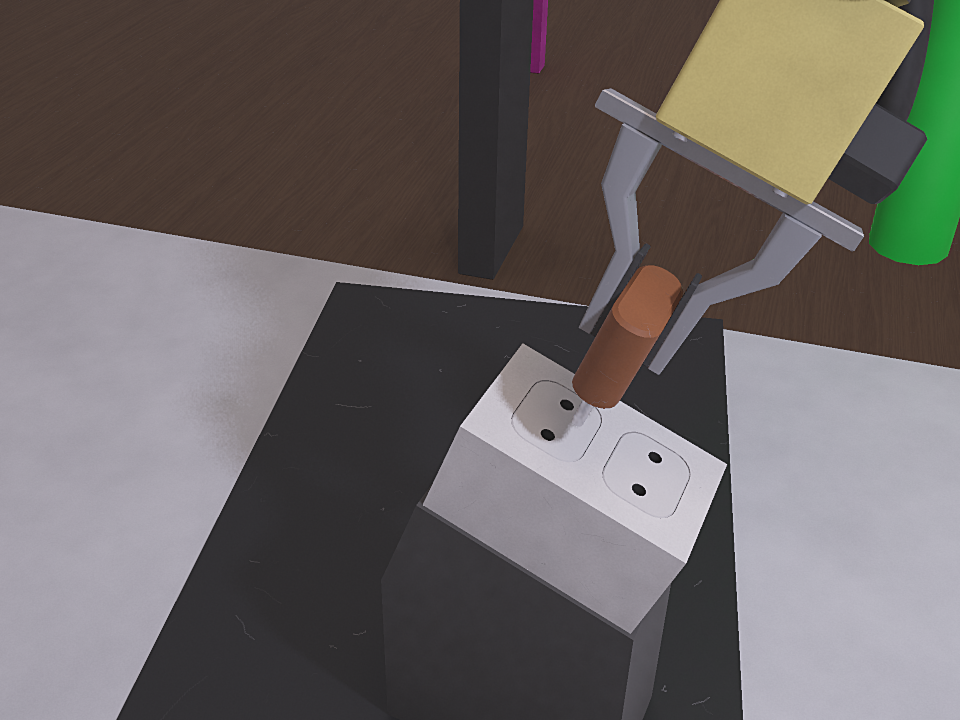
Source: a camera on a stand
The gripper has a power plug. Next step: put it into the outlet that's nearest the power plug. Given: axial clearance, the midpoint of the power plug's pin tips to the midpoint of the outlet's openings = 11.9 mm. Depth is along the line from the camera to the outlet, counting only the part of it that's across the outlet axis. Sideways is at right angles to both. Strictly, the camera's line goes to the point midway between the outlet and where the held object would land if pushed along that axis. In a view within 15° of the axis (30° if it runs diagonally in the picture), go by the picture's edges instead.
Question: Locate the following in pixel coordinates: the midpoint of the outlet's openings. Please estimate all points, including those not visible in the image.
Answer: [557, 419]
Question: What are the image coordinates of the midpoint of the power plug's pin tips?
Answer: [586, 407]
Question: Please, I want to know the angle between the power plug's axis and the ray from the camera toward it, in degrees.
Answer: 49.5 deg
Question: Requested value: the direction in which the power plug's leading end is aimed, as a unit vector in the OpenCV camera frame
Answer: [-0.32, 0.68, 0.66]
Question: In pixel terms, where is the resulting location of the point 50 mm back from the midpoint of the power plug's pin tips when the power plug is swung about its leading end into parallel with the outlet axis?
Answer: [646, 304]
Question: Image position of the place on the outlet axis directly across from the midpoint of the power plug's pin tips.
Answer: [570, 397]
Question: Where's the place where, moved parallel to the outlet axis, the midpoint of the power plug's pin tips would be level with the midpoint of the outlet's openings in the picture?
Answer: [573, 429]
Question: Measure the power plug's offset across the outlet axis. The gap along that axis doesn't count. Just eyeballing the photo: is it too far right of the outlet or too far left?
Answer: It's too far right.
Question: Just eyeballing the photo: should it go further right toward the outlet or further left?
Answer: It should go further left.
